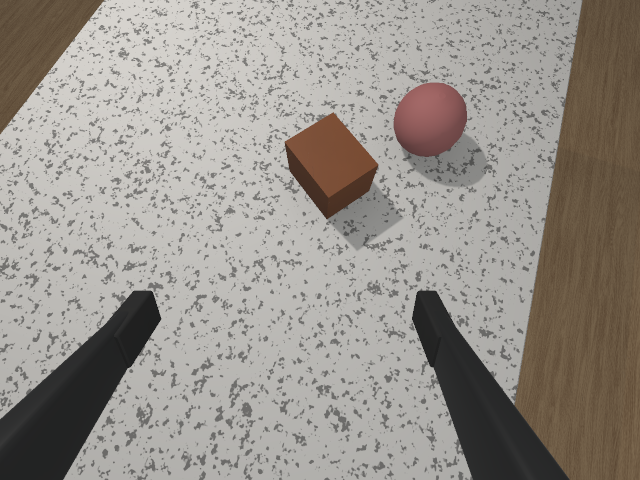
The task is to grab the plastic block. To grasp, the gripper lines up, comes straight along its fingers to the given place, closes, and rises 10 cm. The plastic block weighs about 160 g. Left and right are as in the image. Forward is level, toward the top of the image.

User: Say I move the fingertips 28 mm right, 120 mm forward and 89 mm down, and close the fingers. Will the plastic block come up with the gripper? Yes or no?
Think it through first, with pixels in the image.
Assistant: Open fingertips: (269, 163) and (403, 164)
Their height above the table: 65 mm
Way in: clear.
Between the pads: nothing. They close 12 mm short of it.
Answer: No
